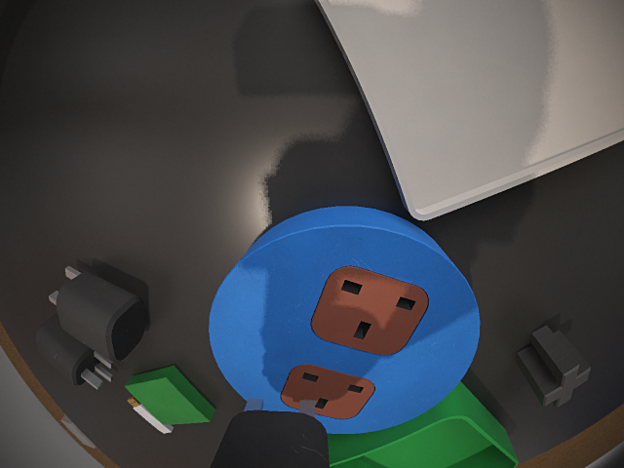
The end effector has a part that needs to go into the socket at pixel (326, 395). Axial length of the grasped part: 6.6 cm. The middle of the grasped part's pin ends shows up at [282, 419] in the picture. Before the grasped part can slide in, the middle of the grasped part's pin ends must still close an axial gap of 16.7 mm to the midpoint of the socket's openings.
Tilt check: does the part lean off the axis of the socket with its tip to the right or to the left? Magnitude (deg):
Left, 4°
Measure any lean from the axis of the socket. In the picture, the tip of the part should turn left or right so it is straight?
right
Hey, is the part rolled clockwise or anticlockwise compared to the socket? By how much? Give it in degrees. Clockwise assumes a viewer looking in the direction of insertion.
Anticlockwise, 18°
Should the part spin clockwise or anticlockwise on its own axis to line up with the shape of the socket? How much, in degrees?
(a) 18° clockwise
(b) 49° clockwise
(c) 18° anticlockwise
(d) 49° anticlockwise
a
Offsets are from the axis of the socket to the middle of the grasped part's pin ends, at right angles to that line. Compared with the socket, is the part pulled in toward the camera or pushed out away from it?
Pushed out
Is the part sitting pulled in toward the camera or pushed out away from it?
Pushed out away from the camera, 2.4 mm.
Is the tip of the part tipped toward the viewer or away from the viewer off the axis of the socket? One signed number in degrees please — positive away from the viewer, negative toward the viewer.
19
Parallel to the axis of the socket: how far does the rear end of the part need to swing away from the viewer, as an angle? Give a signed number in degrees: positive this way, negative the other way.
19
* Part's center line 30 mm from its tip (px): [275, 465]
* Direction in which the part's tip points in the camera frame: [0.00, 0.00, 1.00]
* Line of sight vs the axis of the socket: 51°
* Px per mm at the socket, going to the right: 2.1
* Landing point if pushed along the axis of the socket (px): [288, 392]
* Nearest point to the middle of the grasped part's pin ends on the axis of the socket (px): [323, 422]
